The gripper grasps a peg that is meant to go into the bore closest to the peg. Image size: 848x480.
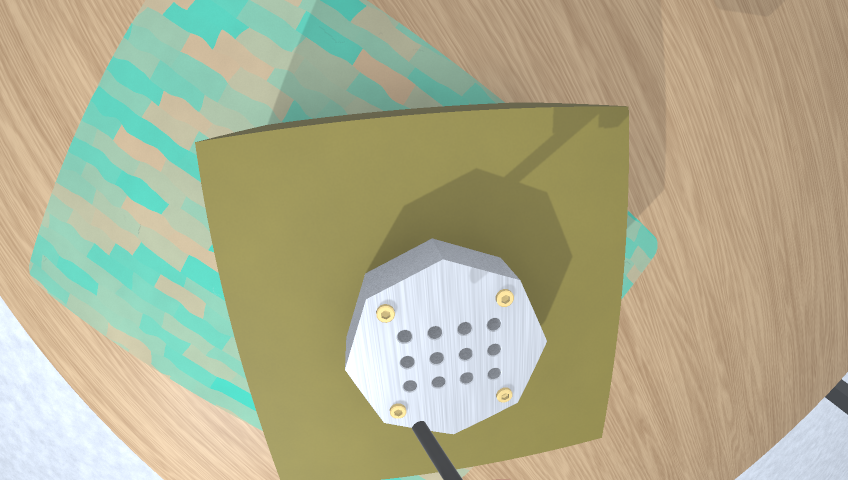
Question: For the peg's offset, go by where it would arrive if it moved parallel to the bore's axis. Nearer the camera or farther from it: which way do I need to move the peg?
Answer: Nearer the camera.
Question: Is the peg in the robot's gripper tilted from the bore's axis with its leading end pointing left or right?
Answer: left
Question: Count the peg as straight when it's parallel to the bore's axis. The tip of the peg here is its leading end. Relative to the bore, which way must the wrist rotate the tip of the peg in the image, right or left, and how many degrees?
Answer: Right, 17 degrees
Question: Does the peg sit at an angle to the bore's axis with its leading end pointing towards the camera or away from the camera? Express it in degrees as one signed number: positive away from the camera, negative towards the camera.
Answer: -14
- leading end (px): (418, 426)
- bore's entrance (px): (407, 362)
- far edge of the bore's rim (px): (408, 368)
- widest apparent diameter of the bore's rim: 14 px
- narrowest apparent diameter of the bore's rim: 12 px
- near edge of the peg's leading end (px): (418, 421)
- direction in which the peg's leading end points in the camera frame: [-0.44, -0.43, 0.79]
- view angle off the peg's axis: 56°
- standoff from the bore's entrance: 31.0 mm
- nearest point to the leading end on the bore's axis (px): (418, 419)
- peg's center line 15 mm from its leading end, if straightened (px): (425, 461)
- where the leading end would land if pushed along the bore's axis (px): (408, 368)
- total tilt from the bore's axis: 22°
